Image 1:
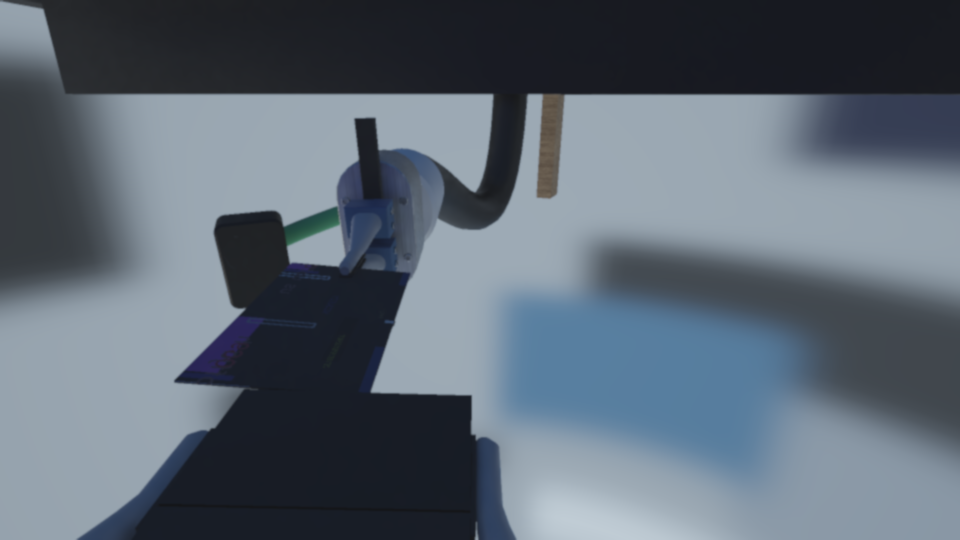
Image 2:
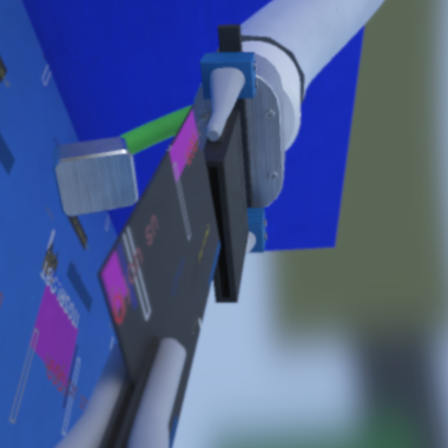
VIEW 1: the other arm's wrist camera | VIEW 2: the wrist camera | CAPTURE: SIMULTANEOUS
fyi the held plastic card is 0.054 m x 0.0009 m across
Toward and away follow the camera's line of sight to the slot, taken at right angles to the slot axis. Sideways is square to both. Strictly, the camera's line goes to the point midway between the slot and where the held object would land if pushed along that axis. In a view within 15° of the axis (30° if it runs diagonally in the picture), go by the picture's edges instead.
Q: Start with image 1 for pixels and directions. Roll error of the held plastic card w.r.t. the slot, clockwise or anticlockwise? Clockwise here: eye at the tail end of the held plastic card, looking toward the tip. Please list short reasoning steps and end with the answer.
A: Across its tip, its midline runs from (178, 382) to (363, 396)
Matched to the slot, that would run from (179, 387) to (363, 391)
So it's rolled about 3° anticlockwise
Answer: Anticlockwise
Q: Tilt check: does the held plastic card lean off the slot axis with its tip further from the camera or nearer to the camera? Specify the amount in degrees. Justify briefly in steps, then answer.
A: Tip at (272, 389)
50 mm back along its center line: (327, 305)
If it were straight, that would be at (327, 305)
The difference has a component of 0.0 px further from the camera
At about 2.22 px/mm, that's 0.0 / 2.22 = 0.0 mm
Its tail end leans asin(0.0 / 50) = 0° that way
Answer: 0°
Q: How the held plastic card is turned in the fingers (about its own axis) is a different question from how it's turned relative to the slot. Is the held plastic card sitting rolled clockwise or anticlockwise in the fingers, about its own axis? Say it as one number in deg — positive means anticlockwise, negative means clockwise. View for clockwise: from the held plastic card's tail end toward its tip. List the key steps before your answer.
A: Across its tip, its midline runs from (178, 382) to (363, 396)
Square in the fingers, that would run from (180, 390) to (363, 388)
So it's rolled about 6° anticlockwise
Answer: 6
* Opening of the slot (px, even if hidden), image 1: (360, 403)
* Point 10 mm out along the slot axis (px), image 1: (368, 380)
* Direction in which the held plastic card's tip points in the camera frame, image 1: [0.01, 0.40, -0.92]
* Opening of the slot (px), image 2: (219, 236)
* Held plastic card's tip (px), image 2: (207, 179)
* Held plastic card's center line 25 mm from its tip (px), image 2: (193, 218)
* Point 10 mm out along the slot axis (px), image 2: (215, 253)
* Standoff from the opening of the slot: 3.3 mm
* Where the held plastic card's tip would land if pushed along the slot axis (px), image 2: (208, 175)
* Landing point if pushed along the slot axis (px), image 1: (267, 397)
